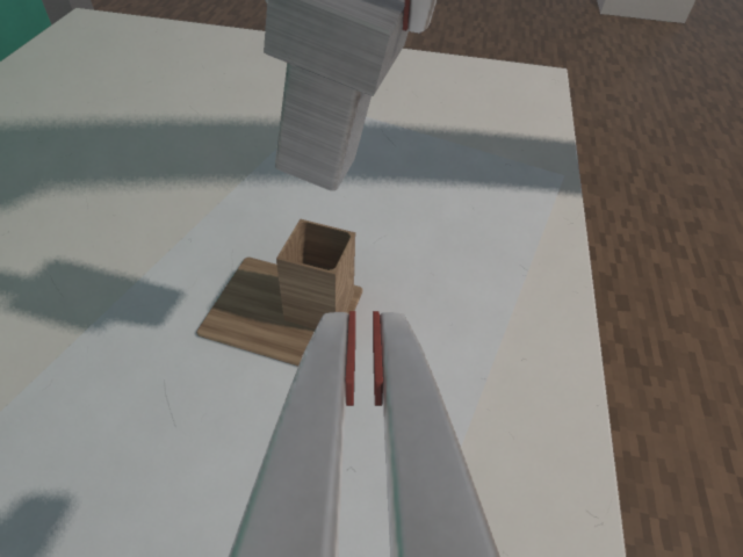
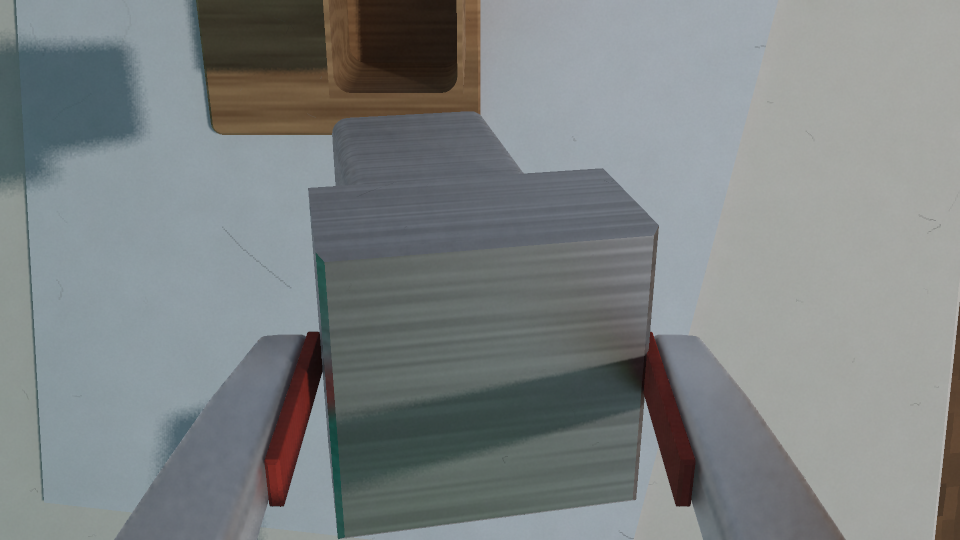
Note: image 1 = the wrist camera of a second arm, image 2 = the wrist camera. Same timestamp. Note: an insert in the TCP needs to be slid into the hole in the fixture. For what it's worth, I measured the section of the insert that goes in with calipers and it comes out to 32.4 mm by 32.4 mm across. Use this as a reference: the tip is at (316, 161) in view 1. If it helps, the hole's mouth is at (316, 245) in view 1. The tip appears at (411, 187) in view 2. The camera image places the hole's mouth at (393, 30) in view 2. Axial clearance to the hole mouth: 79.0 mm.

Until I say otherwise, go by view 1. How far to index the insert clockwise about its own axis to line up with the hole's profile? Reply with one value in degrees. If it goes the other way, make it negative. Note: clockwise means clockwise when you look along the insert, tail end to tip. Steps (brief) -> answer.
Across its tip, its midline runs from (286, 149) to (346, 173)
Matched to the hole, that would run from (286, 149) to (346, 173)
So it's rolled about 0°
So: 0

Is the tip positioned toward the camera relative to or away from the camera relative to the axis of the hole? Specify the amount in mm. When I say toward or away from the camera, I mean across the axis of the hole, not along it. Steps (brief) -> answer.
View 1: tip at (316, 161), hole at (316, 245)
View 2: tip at (411, 187), hole at (393, 30)
Let g be the gap along the axis, d the offset away from view 1's camera, and s the offset to the right in view 1
s ≈ 1.8 mm
In view 1 it looks 41.5 mm out along the axis: 0.71 g + 0.71 d = 41.5
In view 2 it looks 28.8 mm out along the axis: 0.21 g - 0.66 d - 0.72 s = 28.8
Solving: g = 78.9 mm, d = -20.5 mm
So: Toward, 20.5 mm

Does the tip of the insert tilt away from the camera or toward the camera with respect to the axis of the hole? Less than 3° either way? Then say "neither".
Away

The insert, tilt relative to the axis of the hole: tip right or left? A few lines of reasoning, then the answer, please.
Tip at (316, 161)
50 mm back along its center line: (334, 69)
If it were straight, that would be at (312, 63)
The difference has a component of 21.6 px right
At about 2.37 px/mm, that's 21.6 / 2.37 = 9.1 mm
Its tail end leans asin(9.1 / 50) = 10° that way, so its tip points left
So: Left
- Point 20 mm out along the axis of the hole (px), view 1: (315, 221)
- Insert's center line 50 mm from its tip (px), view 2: (450, 286)
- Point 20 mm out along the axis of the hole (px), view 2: (387, 45)
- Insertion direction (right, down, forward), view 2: [0.00, -0.42, 0.91]
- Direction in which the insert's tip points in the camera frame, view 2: [-0.20, -0.41, 0.89]
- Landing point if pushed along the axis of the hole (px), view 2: (428, 93)
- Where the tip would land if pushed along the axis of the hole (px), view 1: (320, 268)
